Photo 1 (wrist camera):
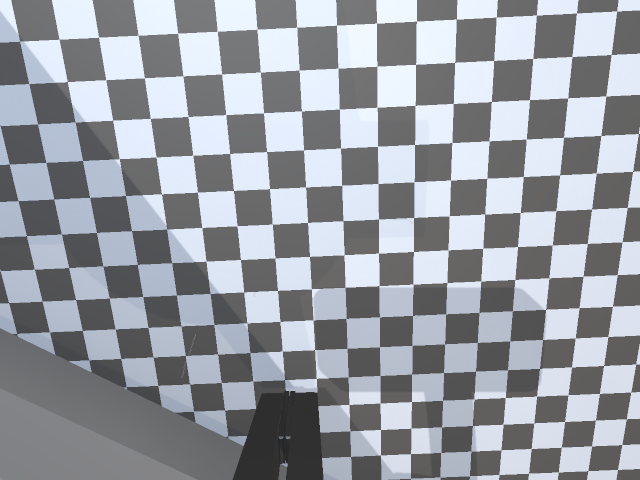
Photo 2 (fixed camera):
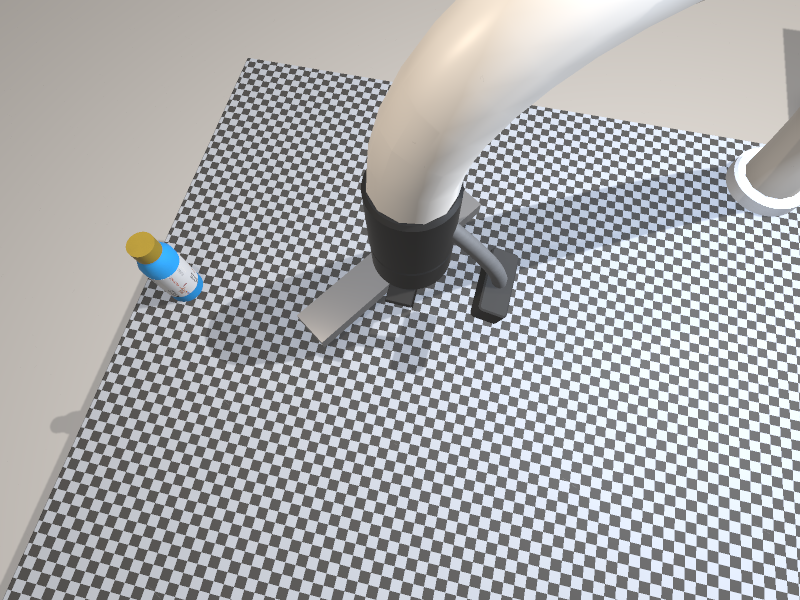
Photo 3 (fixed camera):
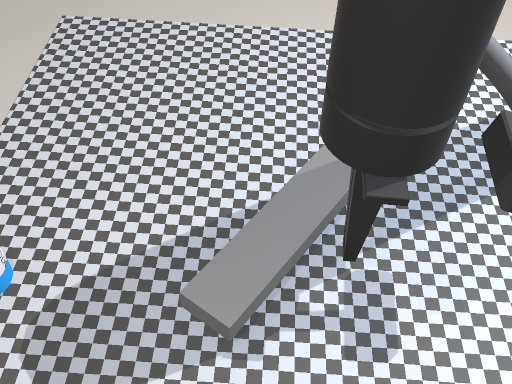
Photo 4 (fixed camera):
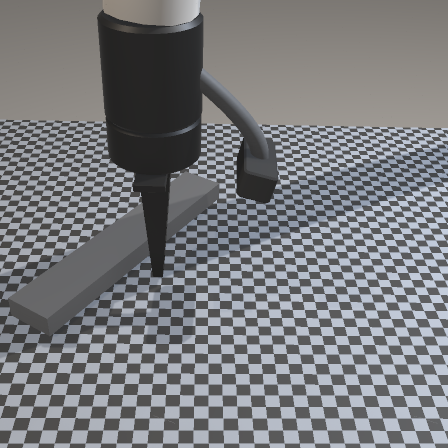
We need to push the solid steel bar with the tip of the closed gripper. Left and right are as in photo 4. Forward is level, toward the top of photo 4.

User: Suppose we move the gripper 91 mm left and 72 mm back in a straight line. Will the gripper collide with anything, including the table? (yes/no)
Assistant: yes
